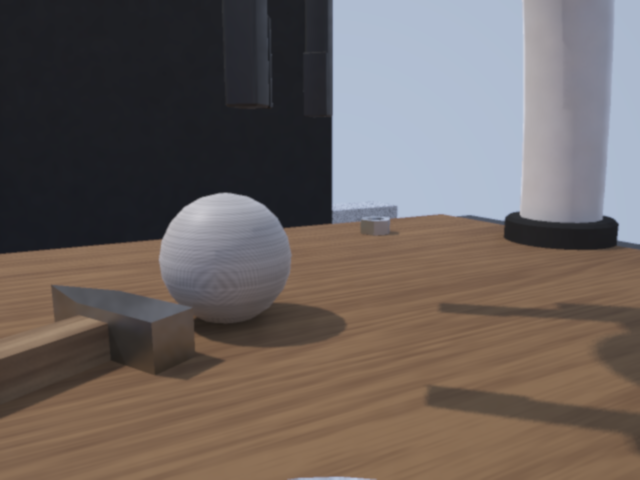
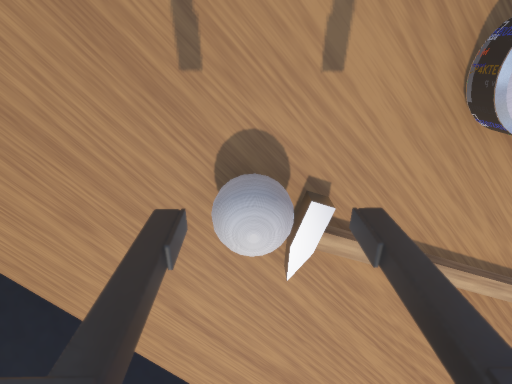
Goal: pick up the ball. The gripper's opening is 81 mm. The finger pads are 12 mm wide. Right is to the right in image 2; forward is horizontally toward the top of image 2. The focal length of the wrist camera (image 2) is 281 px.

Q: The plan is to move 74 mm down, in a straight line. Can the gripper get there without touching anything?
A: Yes.

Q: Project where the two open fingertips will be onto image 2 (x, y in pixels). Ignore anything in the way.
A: [207, 167] and [317, 167]

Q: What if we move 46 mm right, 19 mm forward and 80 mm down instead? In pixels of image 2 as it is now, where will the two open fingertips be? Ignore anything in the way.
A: [269, 138] and [380, 138]

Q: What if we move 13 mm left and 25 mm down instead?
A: [171, 197] and [313, 196]

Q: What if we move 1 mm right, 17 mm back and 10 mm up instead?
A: [187, 259] and [353, 257]

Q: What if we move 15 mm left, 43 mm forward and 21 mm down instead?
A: [156, 121] and [319, 121]

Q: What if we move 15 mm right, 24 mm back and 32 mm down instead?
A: [225, 226] and [352, 225]

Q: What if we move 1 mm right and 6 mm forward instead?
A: [188, 208] and [354, 207]

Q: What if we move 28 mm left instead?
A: [128, 219] and [293, 218]
